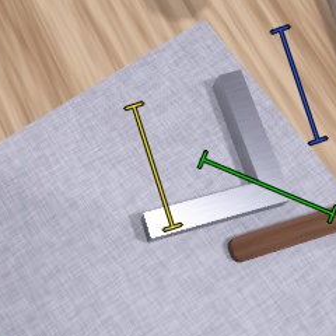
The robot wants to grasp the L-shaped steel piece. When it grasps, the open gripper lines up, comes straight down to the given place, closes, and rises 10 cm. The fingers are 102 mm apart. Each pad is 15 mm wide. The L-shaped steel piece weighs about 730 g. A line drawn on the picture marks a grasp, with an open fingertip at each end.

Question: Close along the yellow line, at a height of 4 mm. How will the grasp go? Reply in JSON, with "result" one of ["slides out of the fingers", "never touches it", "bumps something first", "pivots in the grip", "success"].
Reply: {"result": "bumps something first"}
